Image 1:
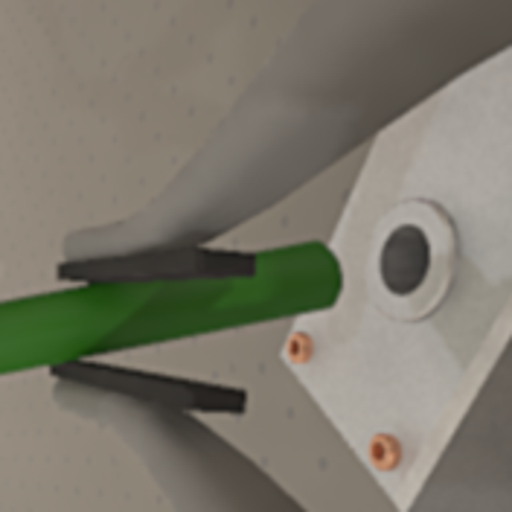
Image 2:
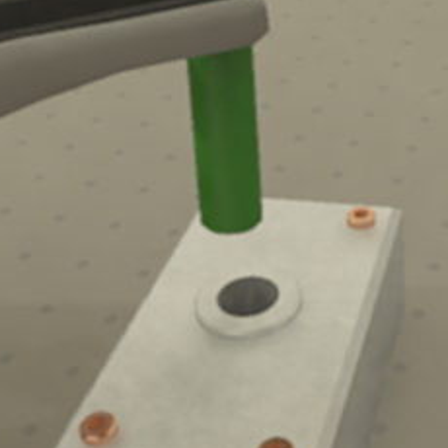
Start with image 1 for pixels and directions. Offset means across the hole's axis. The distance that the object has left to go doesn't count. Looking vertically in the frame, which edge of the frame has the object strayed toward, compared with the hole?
The bottom edge

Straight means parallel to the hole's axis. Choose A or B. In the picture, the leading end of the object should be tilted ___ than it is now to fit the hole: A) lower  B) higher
A

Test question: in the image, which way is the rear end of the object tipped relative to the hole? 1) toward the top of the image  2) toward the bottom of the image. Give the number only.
2

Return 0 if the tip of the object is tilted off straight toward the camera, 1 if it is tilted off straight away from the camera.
0

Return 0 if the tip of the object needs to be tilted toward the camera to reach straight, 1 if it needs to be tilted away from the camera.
1
